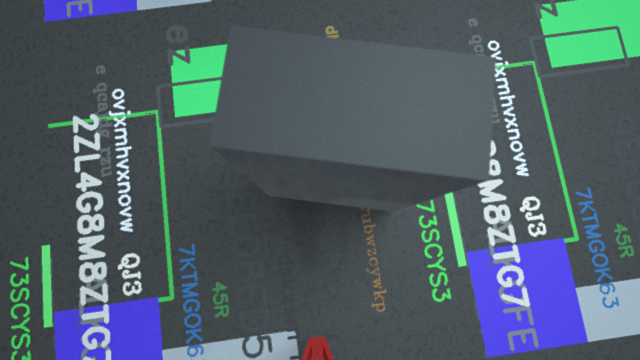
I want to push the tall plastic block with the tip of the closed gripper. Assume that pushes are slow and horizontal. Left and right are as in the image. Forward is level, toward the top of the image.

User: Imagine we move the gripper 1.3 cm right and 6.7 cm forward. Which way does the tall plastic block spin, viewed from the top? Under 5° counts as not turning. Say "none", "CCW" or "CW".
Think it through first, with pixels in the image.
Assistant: The push goes from (317, 342) to (348, 177).
In the image, it goes mostly up.
The center of mass is at (340, 152). Projected to the push's height, it's at (335, 169).
The push's line passes right of the center of mass.
Pushing up, right of the center of mass, turns it counterclockwise.
Answer: CCW
